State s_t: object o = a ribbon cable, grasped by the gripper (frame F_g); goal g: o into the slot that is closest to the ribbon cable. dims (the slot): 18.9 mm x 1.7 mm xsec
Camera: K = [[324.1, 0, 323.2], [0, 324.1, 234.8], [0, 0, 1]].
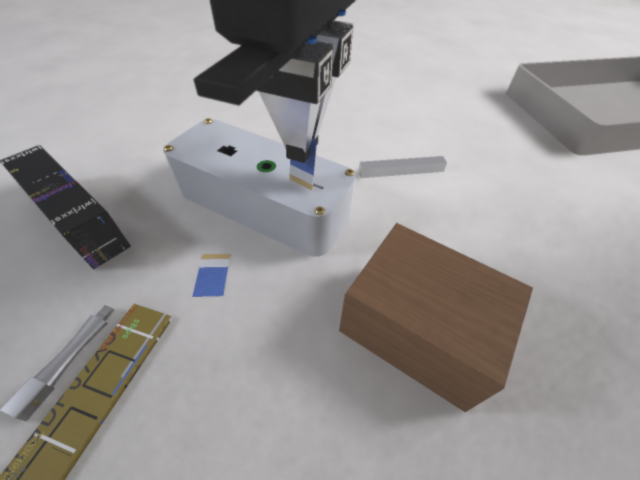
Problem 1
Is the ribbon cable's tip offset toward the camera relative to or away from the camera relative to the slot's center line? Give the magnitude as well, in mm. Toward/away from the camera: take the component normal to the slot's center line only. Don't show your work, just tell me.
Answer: Toward, 2.6 mm
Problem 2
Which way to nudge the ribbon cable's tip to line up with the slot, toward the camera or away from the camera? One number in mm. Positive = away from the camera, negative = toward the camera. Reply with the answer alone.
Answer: 2.6
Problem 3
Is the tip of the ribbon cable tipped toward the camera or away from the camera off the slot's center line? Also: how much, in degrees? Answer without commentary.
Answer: Toward, 10°
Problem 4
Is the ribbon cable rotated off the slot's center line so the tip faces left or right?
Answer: Left
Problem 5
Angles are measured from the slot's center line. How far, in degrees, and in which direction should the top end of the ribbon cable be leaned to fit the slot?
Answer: 5° to the left
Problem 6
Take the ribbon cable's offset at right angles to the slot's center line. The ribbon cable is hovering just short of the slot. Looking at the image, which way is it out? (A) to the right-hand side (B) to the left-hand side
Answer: B
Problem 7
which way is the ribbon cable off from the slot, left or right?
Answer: left
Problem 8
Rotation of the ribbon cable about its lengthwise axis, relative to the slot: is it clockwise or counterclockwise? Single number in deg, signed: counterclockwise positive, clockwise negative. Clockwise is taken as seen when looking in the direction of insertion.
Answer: -9
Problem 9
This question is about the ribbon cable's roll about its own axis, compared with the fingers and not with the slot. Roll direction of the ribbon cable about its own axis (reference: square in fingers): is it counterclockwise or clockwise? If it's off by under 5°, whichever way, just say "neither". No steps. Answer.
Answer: Clockwise
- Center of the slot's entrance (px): [309, 182]
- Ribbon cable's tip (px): [300, 184]
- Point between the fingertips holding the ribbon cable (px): [302, 150]
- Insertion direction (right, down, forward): [-0.03, 0.64, 0.77]
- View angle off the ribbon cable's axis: 59°
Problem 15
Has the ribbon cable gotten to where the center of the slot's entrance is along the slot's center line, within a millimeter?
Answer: Yes
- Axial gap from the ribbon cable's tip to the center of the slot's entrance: 0.9 mm
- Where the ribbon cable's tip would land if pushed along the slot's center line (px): [300, 185]
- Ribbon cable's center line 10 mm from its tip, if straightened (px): [300, 171]
